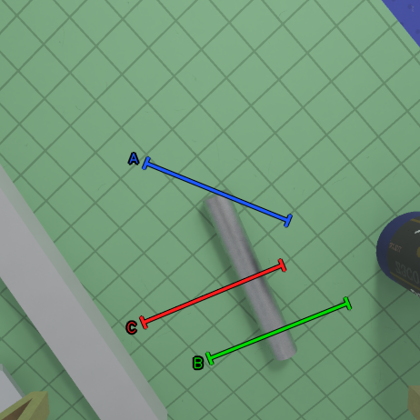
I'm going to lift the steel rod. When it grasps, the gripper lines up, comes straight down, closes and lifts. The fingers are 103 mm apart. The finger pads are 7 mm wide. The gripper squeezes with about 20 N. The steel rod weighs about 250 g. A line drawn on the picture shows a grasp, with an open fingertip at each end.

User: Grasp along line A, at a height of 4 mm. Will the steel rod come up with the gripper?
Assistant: No.
